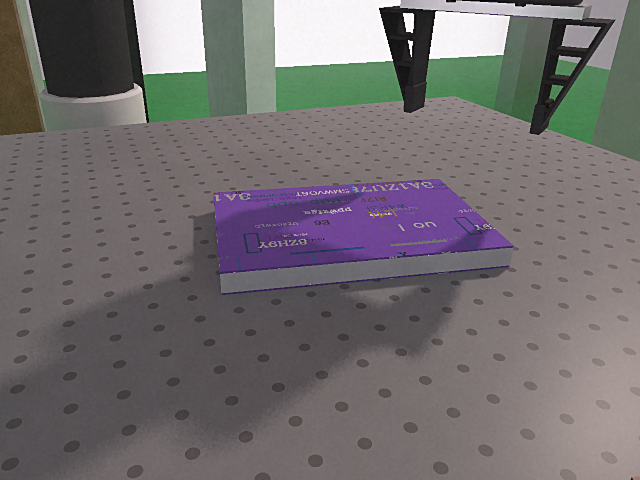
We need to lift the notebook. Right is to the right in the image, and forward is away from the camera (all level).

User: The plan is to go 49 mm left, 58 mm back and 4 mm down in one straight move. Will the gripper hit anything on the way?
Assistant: No.
